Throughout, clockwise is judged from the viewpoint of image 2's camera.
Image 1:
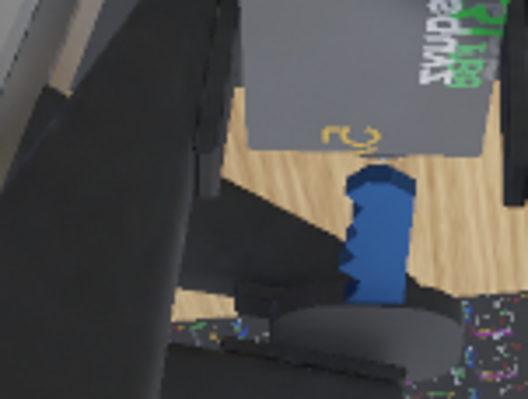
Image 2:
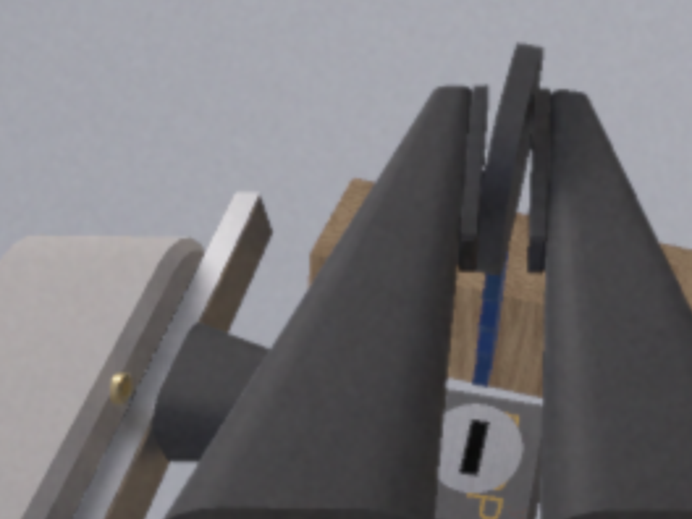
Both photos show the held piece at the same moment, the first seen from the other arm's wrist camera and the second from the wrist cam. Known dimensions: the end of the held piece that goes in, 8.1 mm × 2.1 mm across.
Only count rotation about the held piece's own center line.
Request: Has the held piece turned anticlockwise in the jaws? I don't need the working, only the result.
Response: no
